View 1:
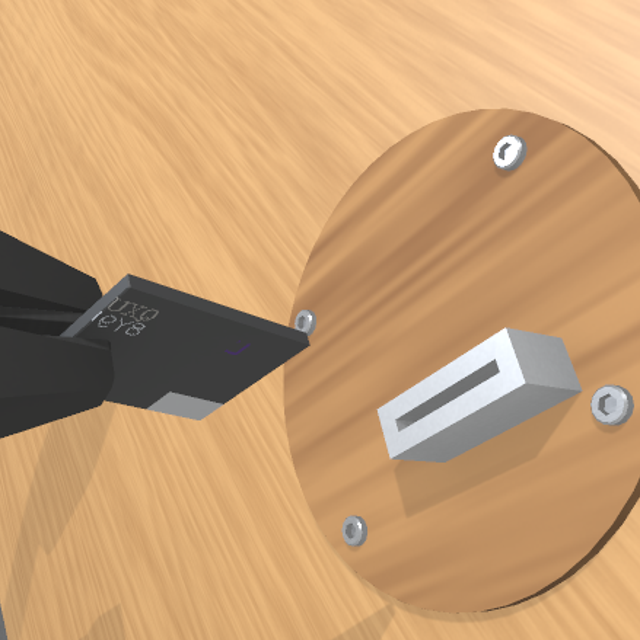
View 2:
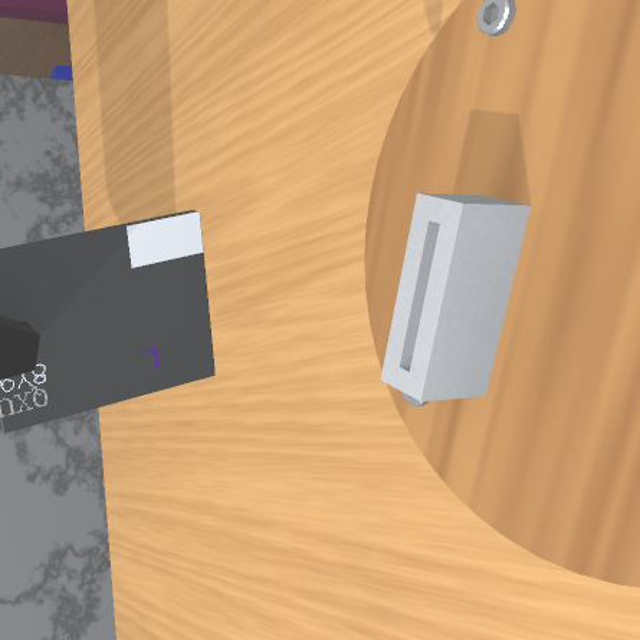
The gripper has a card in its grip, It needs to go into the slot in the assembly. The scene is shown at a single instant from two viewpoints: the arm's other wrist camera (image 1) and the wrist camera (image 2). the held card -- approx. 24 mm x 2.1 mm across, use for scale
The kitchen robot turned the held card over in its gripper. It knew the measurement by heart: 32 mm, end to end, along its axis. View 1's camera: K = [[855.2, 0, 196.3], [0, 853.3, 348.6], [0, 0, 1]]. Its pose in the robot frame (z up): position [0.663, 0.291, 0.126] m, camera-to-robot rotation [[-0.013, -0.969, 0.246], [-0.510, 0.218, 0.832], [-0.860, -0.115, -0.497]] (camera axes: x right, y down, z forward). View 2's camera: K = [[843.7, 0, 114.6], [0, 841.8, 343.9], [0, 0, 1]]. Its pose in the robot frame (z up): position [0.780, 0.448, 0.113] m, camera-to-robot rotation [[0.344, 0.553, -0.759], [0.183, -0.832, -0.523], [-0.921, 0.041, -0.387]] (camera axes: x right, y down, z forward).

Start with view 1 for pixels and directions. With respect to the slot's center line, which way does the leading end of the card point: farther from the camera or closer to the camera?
farther

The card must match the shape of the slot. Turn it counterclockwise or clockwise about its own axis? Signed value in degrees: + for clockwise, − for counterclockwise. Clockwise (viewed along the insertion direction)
4

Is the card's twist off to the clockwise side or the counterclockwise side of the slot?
counterclockwise

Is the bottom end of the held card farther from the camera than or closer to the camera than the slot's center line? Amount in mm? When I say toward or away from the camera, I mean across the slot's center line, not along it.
farther, 1 mm

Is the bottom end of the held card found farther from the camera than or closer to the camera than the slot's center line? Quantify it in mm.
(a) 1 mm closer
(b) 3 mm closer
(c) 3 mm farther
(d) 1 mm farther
d

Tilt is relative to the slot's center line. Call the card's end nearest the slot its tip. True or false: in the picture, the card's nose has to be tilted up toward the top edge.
True

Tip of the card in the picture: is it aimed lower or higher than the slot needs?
lower
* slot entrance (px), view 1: [444, 397]
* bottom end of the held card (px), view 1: [251, 379]
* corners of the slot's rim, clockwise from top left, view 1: [395, 419], [495, 358], [500, 372], [398, 432]
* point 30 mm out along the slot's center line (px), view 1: [303, 380]
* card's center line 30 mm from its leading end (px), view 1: [84, 335]
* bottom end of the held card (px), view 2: [205, 294]
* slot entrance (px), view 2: [419, 297]
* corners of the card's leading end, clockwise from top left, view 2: [193, 209], [200, 211], [216, 375], [209, 371]
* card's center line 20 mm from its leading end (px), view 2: [72, 326]
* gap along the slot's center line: 39 mm
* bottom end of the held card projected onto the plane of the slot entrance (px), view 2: [420, 290]
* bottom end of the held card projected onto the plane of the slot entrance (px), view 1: [439, 401]

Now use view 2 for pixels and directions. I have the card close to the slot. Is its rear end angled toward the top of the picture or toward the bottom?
Bottom
